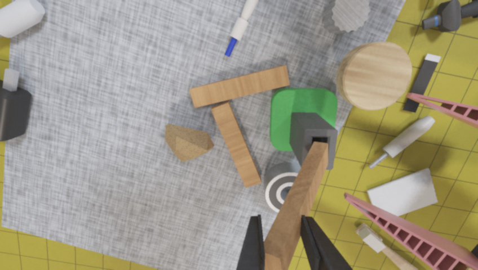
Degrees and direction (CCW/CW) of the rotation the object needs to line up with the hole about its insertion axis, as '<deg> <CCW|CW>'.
6.7 CW
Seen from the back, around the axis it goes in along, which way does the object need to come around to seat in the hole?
Clockwise
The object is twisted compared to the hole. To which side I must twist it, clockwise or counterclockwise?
Clockwise
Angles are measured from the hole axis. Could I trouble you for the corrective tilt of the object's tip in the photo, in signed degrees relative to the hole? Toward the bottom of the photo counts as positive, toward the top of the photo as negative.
+15.2°
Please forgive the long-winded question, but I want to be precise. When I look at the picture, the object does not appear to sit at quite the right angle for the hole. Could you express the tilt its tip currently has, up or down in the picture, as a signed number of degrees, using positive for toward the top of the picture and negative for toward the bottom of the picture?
+15.2°
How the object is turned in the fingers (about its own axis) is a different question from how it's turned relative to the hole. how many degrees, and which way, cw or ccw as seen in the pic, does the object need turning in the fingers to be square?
11.0° cw
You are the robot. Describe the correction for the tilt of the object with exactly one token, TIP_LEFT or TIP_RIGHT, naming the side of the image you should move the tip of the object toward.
TIP_LEFT
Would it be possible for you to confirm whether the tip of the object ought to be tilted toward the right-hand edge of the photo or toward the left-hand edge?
It ought to be tilted toward the left-hand edge.
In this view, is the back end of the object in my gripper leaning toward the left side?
Yes
